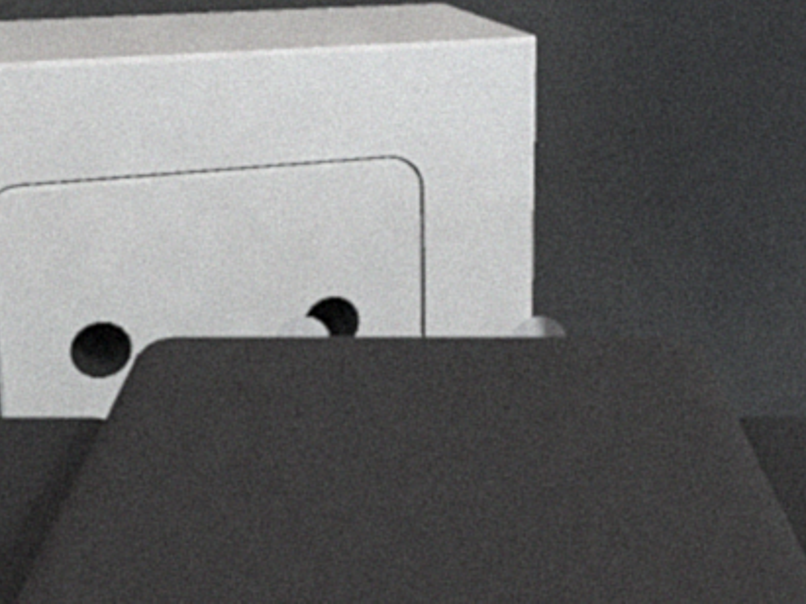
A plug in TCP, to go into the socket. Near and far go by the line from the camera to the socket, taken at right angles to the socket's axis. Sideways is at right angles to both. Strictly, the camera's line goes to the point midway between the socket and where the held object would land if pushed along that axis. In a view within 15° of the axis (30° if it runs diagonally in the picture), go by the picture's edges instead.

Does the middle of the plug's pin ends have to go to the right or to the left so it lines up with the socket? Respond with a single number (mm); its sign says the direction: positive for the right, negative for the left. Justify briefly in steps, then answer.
Leading end at (420, 338), socket at (219, 336)
Gap along the axis ≈ 6.8 mm
Pushed straight in, it lands at (398, 308)
Its miss has a component of 171.4 px to the right
Scale that way ≈ 11.94 px/mm
Offset = 171.4 / 11.94 = 14.4 mm
So: -14.4

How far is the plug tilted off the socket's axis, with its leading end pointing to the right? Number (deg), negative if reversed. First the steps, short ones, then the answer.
Leading end at (420, 338)
30 mm back along its center line: (421, 586)
If it were straight, that would be at (568, 537)
The difference has a component of 153.1 px to the left
At about 17.85 px/mm, that's 153.1 / 17.85 = 8.6 mm
Its tail end leans asin(8.6 / 30) = 17° that way, so its leading end points to the right
So: 17

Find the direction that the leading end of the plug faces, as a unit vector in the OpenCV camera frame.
[0.00, -0.30, 0.96]

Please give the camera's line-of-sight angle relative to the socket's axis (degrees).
23

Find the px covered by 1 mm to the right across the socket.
12.3

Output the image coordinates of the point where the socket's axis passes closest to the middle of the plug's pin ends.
(229, 369)

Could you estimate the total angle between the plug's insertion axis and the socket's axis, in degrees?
17

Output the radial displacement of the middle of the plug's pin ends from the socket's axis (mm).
15.4
